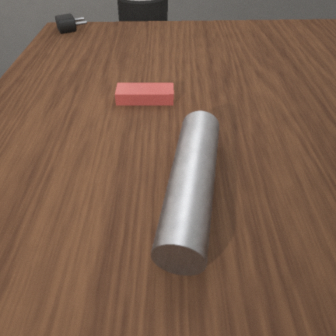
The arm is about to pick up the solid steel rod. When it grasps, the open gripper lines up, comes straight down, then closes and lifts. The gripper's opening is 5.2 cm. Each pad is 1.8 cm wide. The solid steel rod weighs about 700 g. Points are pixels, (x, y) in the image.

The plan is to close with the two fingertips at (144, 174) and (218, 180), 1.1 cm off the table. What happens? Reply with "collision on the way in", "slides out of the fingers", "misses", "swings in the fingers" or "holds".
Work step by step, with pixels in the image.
Way in: clear.
The fingers overlap it by 1.9 cm from their tips.
Width at the pads: 3.0 cm
Once gripped, the pads press on it head-on.
Weight: about 700 g
Center of mass: (191, 179), 0.5 cm horizontally from the middle of where it's gripped
The pads can hold that.
Answer: holds
